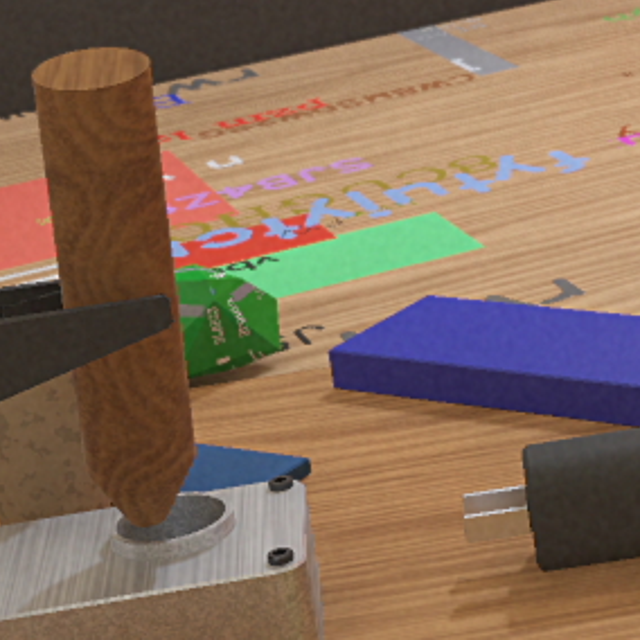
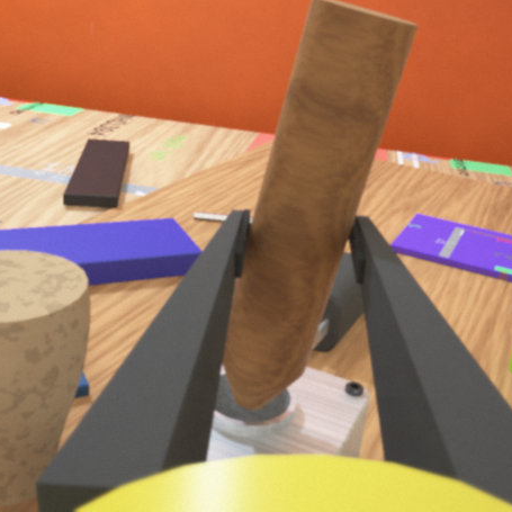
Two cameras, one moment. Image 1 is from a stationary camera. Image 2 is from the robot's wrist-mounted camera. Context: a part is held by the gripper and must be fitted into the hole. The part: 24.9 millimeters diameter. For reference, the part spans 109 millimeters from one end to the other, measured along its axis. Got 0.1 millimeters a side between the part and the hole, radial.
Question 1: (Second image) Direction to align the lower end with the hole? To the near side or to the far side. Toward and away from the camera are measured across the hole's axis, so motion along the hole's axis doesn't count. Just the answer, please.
far side

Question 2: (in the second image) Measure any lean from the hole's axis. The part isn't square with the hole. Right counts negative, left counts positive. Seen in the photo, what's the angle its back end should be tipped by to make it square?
9°

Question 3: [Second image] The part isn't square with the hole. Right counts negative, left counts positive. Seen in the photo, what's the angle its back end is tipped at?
-9°

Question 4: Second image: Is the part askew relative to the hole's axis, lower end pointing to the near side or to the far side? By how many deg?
0 degrees
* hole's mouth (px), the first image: [170, 517]
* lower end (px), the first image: [148, 516]
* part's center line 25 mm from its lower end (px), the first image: [135, 419]
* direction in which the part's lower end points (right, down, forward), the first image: [0.06, 0.94, 0.32]
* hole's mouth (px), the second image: [248, 395]
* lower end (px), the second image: [248, 400]
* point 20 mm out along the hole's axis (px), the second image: [254, 335]
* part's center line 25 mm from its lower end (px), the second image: [271, 325]
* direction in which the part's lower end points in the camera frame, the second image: [-0.25, 0.90, 0.36]
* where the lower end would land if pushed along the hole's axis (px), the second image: [248, 405]
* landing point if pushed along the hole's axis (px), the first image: [149, 525]
